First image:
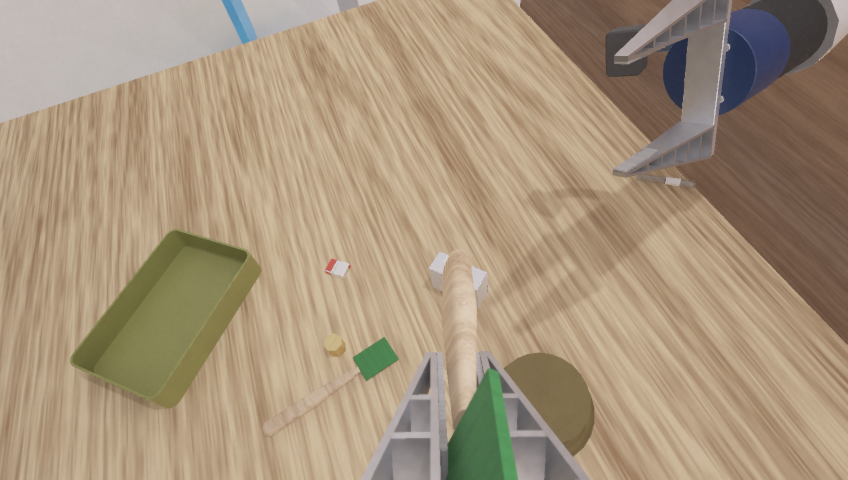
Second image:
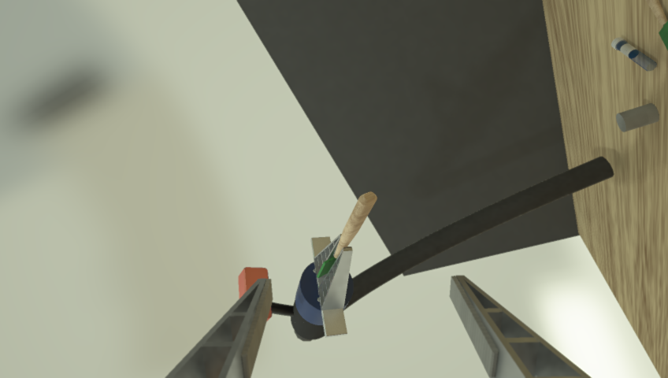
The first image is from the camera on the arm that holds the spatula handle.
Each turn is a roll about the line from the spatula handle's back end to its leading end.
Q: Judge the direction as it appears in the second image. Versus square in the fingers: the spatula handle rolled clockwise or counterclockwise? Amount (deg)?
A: 24° counterclockwise
